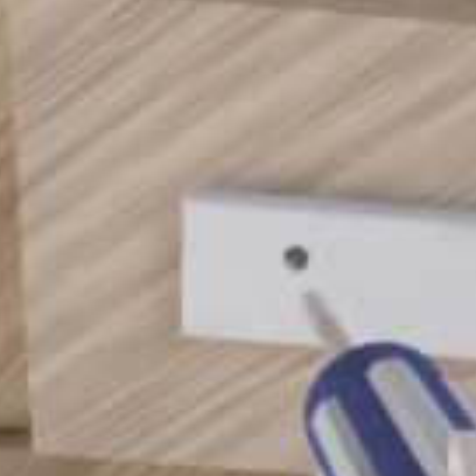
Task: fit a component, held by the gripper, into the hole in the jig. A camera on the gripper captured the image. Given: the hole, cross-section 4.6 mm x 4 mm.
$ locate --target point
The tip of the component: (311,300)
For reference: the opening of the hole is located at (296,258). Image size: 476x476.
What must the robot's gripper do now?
Tilt the component's tail end 12 degrees to the left, pivoting on its tip. Turn it 2 degrees clockwise, as seen from its tail end. Move the component 3 mm to the left. Then guide it straight in.

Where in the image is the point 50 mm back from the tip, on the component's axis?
(406,464)

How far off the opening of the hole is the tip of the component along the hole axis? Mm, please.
18 mm

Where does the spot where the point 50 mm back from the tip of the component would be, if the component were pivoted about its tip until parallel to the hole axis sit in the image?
(309,459)

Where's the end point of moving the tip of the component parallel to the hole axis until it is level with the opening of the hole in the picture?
(312,262)
